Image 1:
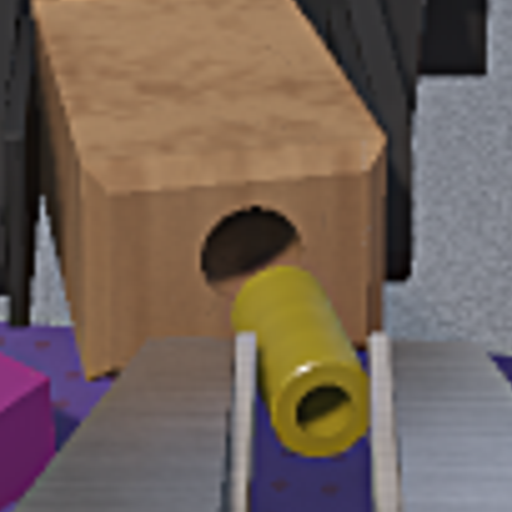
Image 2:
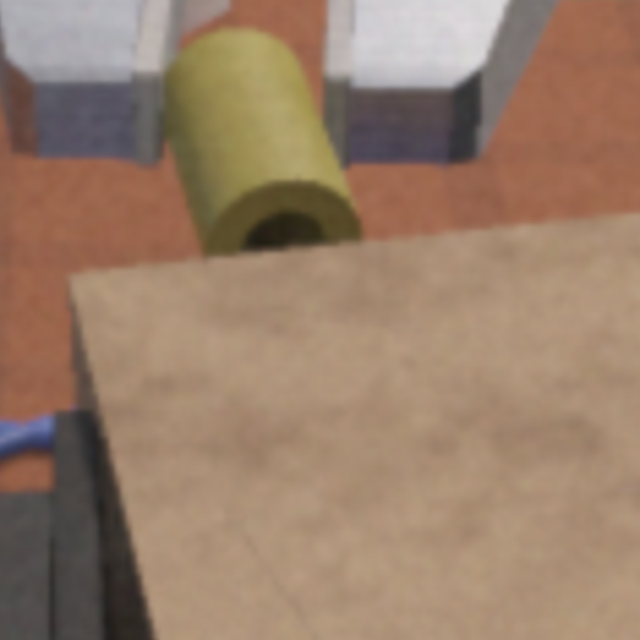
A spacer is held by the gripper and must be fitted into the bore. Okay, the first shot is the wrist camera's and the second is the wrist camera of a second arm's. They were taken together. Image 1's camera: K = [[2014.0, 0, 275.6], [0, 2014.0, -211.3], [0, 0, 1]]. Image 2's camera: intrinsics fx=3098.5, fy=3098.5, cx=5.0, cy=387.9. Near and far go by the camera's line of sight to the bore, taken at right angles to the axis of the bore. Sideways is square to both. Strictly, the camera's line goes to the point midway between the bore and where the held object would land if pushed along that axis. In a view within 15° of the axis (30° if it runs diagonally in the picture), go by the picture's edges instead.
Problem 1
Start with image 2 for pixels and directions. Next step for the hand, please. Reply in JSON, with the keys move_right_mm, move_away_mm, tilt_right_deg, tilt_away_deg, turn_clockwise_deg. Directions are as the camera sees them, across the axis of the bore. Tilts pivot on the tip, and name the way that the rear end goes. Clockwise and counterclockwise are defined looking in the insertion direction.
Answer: {"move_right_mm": 0.0, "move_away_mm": 0.3, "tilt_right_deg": 0, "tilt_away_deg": 0, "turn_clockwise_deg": 0}
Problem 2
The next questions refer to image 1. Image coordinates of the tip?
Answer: (280, 312)
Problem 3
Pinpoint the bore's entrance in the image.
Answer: (251, 255)
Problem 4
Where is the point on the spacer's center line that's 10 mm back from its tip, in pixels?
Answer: (310, 379)
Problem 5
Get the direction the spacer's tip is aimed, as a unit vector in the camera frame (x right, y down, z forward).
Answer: [-0.21, -0.22, 0.95]
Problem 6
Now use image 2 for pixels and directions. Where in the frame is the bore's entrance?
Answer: (331, 379)
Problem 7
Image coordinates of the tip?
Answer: (284, 247)
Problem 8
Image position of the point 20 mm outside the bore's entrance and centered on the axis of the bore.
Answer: (248, 143)
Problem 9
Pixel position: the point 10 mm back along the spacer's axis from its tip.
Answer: (245, 136)
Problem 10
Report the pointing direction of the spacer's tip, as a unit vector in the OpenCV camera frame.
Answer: [0.12, 0.58, -0.81]
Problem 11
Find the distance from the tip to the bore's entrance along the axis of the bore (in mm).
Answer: 10.2 mm
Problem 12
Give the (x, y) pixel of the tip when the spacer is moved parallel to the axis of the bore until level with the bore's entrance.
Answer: (329, 374)
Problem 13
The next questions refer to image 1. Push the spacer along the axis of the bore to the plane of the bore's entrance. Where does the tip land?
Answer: (253, 251)
